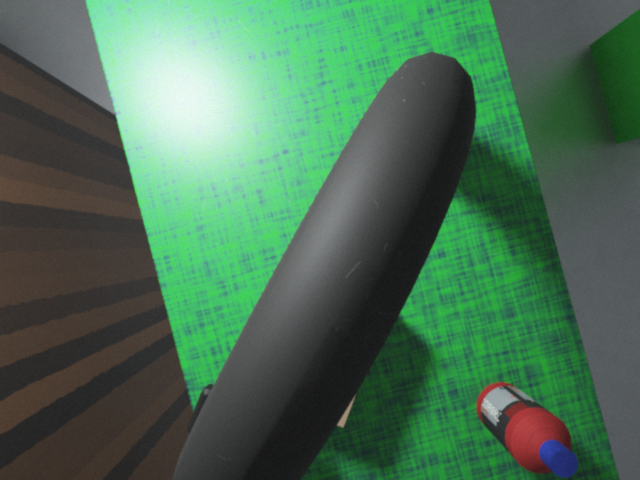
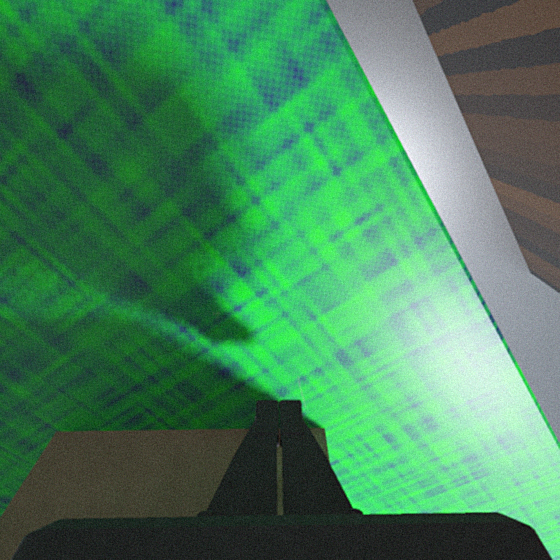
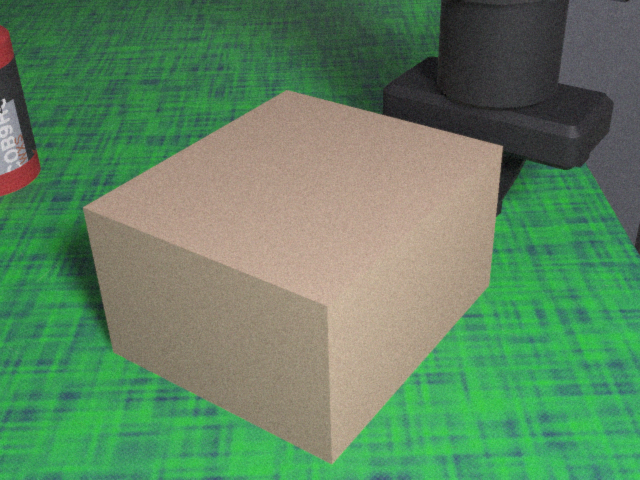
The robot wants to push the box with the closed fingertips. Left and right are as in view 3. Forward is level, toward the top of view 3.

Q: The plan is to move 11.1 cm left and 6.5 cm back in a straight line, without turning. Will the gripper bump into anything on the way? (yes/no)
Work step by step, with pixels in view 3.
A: Path of the gripper's tip: (484, 211) to (288, 281)
Height above the table: 2.0 cm to 2.0 cm
After 1.3 cm, the body of the gripper hits the box at (368, 126).
Answer: yes
